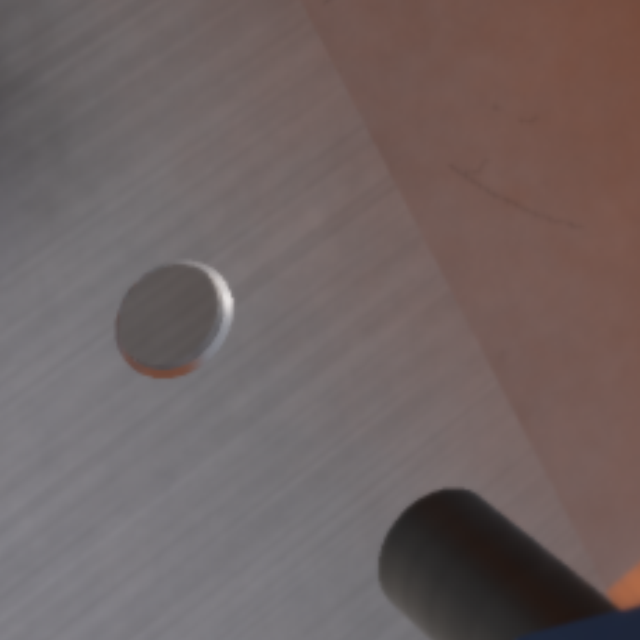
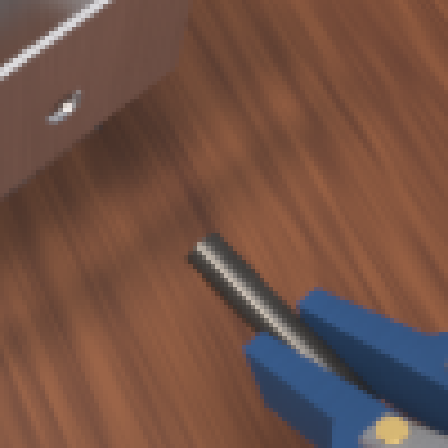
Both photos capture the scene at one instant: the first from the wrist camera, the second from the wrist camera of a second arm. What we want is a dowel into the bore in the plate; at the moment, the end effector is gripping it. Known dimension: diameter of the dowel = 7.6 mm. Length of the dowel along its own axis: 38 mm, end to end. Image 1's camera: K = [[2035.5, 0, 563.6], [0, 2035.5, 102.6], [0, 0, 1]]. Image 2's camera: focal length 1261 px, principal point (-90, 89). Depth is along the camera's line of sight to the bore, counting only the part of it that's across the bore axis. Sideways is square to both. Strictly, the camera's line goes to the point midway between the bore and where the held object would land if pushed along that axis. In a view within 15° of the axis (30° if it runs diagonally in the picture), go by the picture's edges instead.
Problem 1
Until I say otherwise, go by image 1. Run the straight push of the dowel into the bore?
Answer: Yes. It's lined up and straight, so slide it straight in.
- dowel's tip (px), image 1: (438, 551)
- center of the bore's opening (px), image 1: (174, 319)
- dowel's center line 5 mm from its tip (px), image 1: (484, 591)
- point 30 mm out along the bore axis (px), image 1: (378, 498)
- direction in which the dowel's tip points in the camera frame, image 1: [-0.55, -0.26, 0.79]
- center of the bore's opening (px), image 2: (64, 107)
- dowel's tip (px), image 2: (201, 246)
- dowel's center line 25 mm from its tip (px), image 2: (304, 352)
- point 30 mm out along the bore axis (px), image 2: (173, 218)
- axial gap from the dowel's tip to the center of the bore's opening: 3.7 cm
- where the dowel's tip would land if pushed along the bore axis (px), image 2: (64, 107)
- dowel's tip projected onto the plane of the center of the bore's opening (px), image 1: (174, 320)
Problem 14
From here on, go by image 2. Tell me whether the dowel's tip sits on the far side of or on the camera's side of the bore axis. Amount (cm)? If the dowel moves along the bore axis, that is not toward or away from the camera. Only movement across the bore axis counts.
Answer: 0.0 cm
